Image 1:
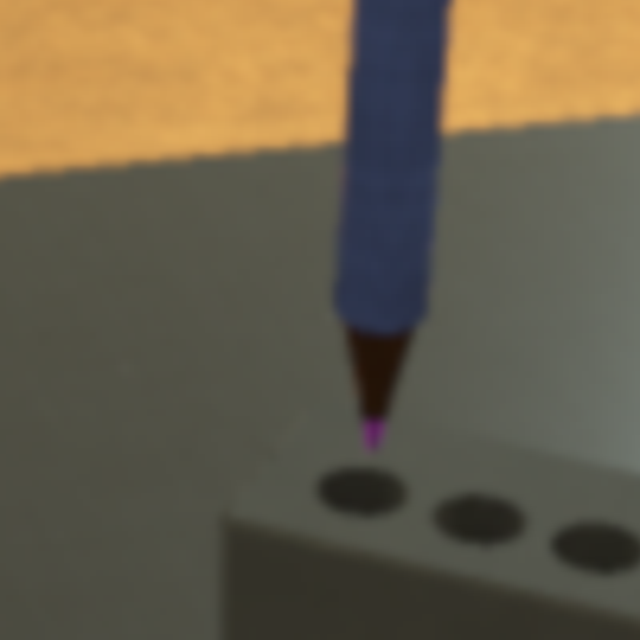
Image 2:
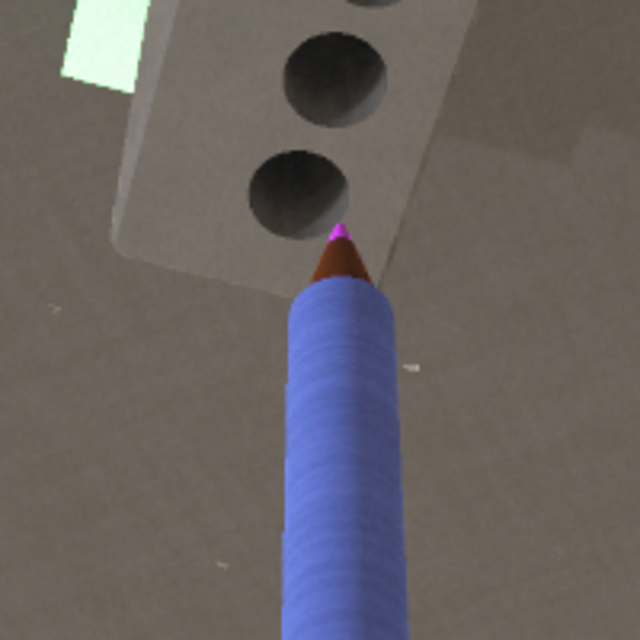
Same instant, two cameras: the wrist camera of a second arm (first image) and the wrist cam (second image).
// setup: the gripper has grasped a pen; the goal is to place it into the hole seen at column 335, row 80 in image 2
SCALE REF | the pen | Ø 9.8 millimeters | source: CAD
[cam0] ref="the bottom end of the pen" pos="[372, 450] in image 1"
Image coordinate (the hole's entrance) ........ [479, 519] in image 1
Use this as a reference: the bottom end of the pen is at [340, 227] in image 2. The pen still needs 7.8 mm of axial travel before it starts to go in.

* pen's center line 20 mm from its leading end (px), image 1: [382, 281]
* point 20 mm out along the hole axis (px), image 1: [493, 354]
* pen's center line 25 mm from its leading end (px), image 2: [342, 371]
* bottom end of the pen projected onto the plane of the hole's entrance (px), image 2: [340, 187]
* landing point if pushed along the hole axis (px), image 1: [368, 512]
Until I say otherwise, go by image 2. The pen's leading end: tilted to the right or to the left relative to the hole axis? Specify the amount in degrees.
1 degree left
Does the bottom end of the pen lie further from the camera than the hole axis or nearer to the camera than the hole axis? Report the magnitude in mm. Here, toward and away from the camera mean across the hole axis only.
12 mm further
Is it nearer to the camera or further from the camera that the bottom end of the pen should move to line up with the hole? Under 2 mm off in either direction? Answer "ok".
nearer
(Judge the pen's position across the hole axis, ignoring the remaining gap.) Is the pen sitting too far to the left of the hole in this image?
No
